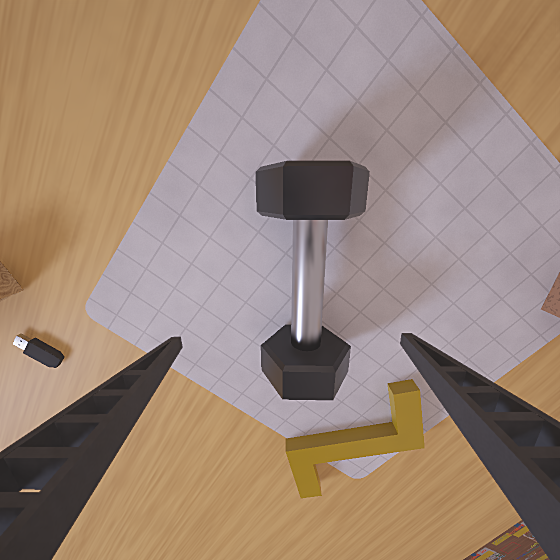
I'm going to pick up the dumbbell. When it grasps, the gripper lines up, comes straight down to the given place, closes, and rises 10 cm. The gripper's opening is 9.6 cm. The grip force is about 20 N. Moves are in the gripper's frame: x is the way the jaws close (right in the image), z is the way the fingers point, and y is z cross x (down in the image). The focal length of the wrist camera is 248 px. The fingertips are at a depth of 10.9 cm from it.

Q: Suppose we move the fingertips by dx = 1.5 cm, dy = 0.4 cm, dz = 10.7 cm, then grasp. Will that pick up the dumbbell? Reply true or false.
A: true

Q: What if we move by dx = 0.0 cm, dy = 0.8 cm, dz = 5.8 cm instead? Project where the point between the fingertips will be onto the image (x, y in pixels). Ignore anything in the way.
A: [288, 302]

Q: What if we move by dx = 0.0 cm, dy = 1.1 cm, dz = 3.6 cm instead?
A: [289, 322]
